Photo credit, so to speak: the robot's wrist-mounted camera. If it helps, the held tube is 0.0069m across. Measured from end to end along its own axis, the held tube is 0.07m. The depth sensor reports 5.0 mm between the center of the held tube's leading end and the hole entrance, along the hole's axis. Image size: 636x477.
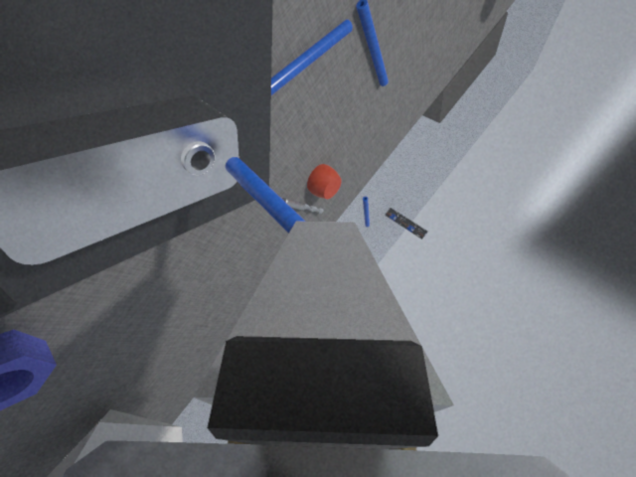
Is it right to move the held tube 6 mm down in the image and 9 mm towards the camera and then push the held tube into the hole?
No. Tilt the held tube's back end 5.0° up in the image, pivoting on its leading end. Then make that move, and guide it straight in.
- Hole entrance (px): (200, 160)
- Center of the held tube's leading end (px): (233, 164)
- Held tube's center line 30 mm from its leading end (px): (278, 209)
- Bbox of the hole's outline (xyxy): [190, 150, 210, 170]
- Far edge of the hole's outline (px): (207, 165)
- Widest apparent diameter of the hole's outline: 21 px
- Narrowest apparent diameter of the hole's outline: 18 px
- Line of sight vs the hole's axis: 39.5°
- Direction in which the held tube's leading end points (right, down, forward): [-0.65, -0.62, 0.44]
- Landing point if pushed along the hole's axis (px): (225, 159)
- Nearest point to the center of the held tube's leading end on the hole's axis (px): (208, 166)
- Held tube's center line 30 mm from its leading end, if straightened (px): (284, 204)
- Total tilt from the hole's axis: 5.3°
